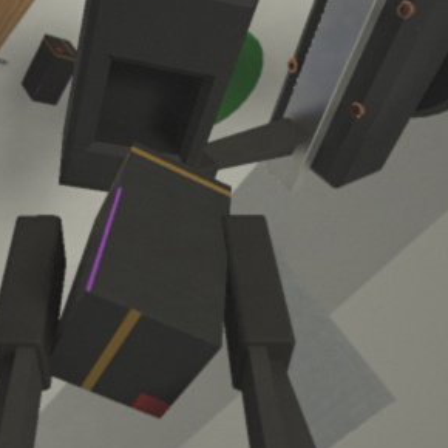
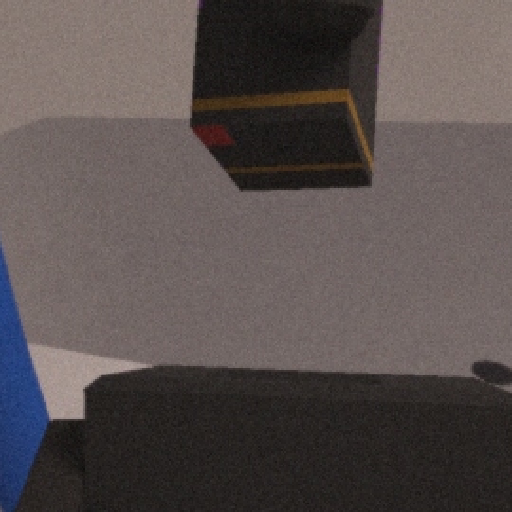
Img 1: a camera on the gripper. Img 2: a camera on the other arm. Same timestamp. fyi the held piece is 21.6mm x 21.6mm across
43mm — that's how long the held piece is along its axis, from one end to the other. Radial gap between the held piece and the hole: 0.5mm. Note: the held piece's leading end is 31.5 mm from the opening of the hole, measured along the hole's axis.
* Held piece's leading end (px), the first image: (160, 202)
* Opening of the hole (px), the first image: (147, 114)
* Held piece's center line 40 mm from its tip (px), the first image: (129, 347)
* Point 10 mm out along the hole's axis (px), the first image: (149, 137)
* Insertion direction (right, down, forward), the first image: [-0.05, -0.68, 0.73]
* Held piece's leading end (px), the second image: (287, 159)
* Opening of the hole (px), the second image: (293, 375)
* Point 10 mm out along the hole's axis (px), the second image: (296, 310)
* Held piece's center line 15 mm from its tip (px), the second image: (294, 58)
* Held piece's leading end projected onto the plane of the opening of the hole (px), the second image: (280, 375)
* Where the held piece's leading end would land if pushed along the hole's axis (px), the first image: (151, 122)
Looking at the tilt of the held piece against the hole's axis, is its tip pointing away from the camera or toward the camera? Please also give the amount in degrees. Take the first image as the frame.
Away, 5 degrees
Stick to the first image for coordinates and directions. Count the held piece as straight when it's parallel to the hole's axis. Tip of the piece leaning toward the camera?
No
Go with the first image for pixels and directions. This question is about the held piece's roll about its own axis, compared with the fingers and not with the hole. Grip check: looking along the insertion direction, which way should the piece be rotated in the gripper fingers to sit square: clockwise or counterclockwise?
Counterclockwise
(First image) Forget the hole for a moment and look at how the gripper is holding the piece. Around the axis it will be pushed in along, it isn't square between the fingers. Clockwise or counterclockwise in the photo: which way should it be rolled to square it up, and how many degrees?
counterclockwise, 24 degrees
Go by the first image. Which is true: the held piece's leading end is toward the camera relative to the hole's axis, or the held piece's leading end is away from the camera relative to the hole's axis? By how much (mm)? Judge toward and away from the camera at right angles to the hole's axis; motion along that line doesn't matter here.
Away, 2.3 mm
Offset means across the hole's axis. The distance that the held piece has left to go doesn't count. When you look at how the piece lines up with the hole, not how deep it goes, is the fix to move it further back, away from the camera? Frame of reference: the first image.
No
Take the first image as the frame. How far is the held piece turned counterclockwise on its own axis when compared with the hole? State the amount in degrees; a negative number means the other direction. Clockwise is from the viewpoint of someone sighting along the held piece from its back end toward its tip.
-10
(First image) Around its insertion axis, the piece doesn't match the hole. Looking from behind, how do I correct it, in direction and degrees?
Counter-clockwise by 10°
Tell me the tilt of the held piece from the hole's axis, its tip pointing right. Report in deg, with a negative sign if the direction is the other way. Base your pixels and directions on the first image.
11
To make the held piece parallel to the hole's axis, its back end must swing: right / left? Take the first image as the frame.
Right
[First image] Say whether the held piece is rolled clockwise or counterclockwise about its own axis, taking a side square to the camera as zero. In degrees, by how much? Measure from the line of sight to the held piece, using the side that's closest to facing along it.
Clockwise, 15 degrees
